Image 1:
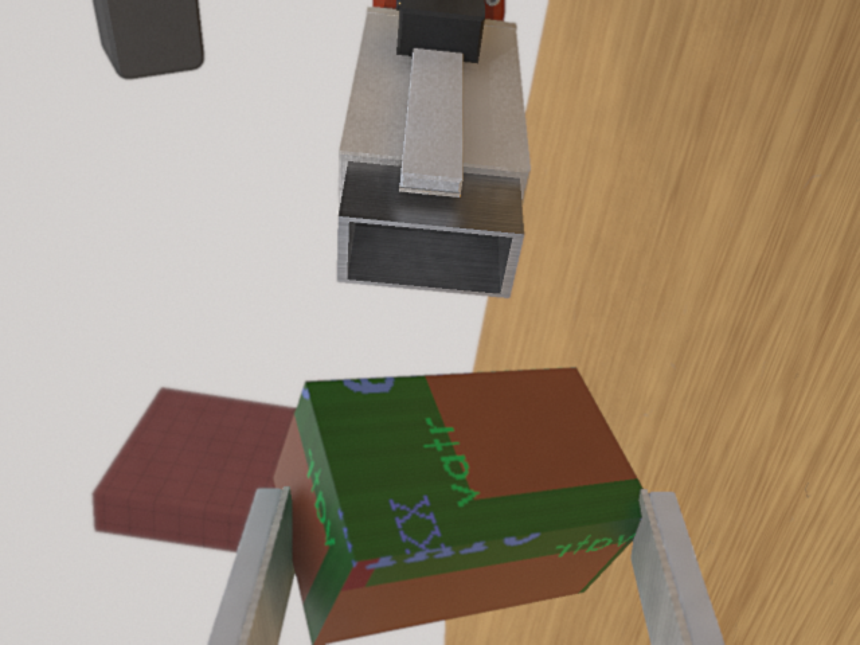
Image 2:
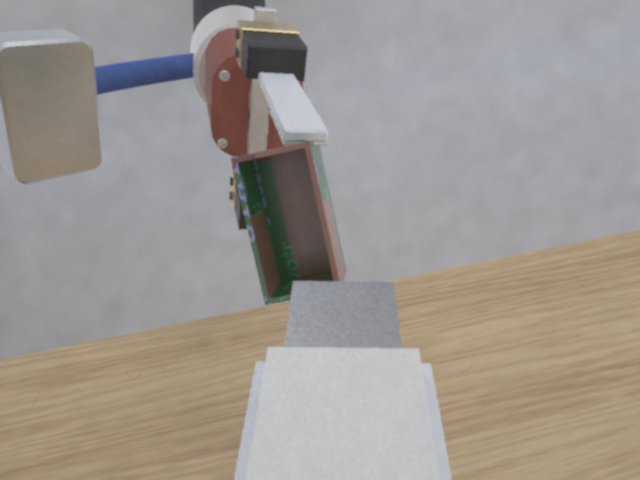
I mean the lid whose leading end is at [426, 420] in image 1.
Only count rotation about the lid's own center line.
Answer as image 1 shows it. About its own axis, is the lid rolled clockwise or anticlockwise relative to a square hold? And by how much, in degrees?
Clockwise, 21.0°
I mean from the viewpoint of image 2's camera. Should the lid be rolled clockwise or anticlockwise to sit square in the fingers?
Clockwise
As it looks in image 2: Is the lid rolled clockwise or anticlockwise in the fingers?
Anticlockwise
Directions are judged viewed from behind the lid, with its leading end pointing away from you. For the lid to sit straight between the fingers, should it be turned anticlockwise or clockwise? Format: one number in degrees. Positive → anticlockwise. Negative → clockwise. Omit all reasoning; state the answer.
21.0
